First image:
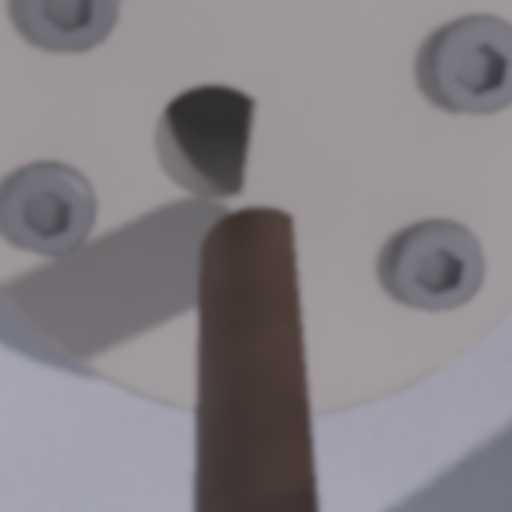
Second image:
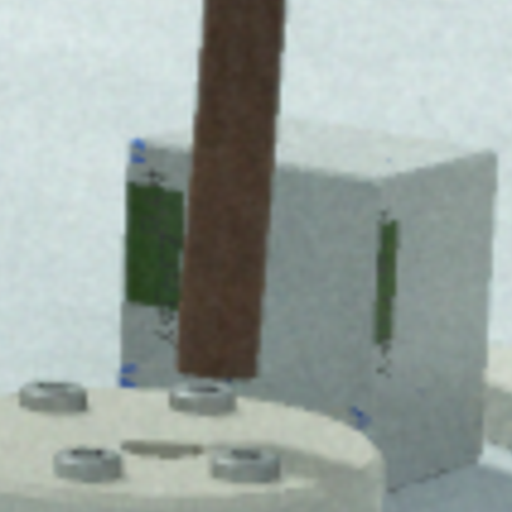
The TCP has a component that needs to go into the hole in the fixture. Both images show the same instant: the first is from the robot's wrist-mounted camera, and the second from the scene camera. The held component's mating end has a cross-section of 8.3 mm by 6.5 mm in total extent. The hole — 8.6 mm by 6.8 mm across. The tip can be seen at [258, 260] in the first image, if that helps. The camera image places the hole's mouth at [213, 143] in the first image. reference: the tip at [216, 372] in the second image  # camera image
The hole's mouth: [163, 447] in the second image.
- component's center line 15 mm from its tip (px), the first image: [263, 365]
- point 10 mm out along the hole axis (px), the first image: [206, 192]
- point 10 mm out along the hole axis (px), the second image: [167, 350]
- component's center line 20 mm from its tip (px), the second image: [231, 176]
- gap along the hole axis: 6.8 mm
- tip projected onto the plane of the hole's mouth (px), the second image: [213, 438]
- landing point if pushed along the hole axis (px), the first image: [260, 224]

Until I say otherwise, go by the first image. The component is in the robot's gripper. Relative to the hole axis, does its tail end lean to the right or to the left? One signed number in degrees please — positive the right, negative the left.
3

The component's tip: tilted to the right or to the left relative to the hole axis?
left

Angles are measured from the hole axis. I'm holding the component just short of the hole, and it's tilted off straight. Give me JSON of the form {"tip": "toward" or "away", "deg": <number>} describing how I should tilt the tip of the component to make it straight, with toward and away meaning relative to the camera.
{"tip": "away", "deg": 3}

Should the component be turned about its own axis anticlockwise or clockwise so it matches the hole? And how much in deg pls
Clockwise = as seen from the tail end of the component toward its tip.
9° clockwise

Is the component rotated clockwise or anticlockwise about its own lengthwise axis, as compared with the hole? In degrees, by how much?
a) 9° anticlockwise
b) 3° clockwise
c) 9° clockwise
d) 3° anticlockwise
a

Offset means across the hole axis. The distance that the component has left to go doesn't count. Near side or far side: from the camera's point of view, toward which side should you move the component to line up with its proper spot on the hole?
Near side

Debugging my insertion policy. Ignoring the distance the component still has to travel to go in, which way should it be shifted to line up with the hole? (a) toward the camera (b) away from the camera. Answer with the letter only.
a
